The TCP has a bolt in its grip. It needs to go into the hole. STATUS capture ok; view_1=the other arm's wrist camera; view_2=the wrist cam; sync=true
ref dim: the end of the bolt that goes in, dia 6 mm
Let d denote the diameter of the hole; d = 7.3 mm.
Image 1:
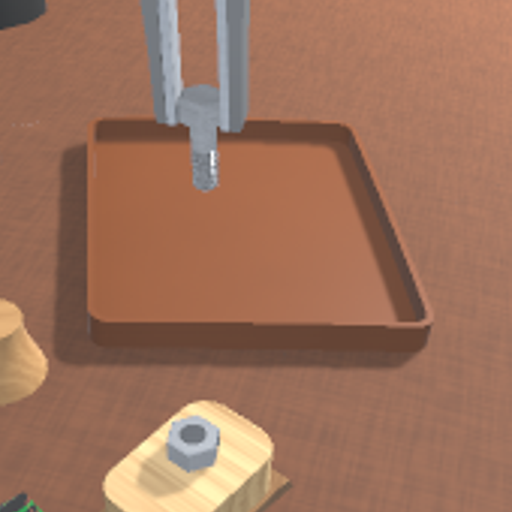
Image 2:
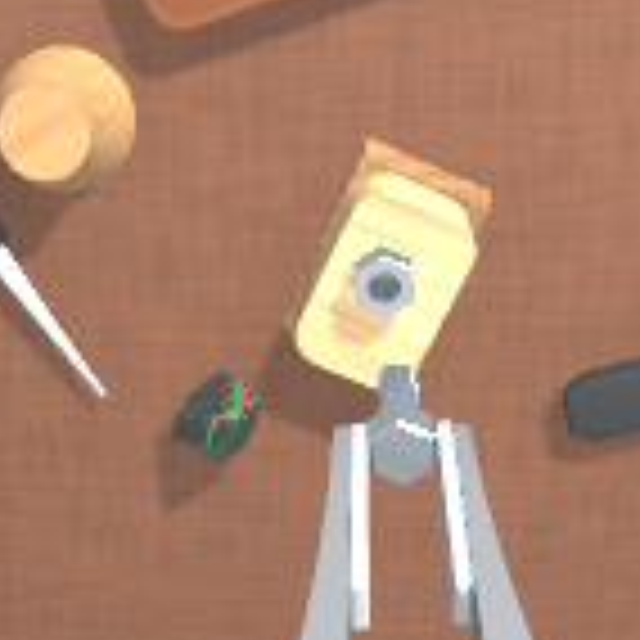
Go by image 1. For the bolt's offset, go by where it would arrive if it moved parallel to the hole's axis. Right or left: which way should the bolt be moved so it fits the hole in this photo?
left

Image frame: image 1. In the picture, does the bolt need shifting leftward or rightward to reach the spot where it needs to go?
It needs shifting leftward.

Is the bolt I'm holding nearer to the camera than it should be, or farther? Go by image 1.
It's farther than it should be.
